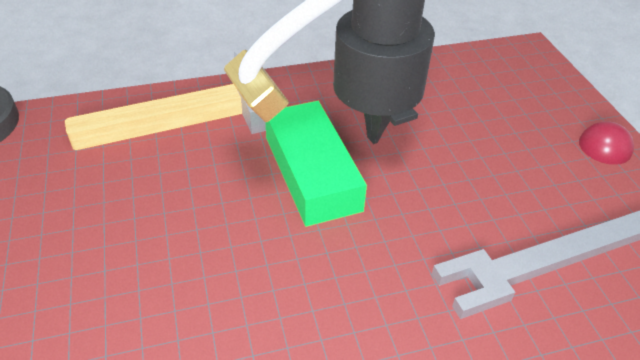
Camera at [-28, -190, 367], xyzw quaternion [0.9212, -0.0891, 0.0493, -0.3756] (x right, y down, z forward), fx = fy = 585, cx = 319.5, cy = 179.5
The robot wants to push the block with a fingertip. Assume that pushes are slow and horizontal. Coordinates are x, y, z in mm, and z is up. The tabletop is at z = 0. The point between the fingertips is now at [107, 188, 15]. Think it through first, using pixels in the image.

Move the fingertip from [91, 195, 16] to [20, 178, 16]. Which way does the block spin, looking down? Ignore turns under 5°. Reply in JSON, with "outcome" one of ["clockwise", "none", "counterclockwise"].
Center of mass: [312, 159]
Path: [353, 137] to [279, 158]
Looking along the push, its line passes 13 mm right of the center of mass.
Pushing on the right turns it counterclockwise.
Answer: {"outcome": "counterclockwise"}
